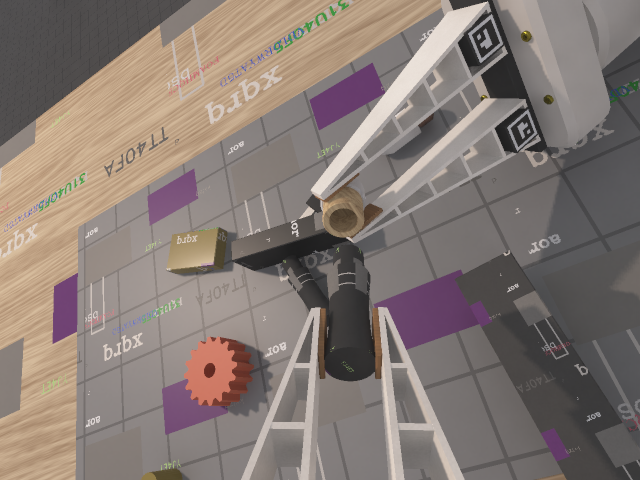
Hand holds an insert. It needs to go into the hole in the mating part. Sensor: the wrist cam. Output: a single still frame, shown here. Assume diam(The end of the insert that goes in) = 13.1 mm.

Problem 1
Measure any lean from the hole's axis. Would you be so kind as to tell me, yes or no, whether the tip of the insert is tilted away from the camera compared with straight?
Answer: No

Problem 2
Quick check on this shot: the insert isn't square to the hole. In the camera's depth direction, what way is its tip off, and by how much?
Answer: Toward the camera, 2°

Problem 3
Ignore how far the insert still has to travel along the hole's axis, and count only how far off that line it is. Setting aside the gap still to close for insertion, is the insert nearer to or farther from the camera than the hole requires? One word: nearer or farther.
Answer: farther

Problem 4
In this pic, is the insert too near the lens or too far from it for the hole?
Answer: Too far

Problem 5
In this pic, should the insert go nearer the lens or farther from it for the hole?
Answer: Nearer

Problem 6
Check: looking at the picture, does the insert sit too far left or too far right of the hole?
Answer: Too far right

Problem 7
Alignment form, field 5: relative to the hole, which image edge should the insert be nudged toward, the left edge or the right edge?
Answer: Left edge
